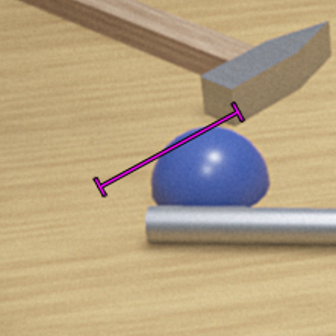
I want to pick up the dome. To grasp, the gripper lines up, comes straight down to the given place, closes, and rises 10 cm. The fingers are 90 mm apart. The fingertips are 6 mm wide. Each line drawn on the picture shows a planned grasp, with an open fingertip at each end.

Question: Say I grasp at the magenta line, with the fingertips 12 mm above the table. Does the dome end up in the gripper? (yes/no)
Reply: no
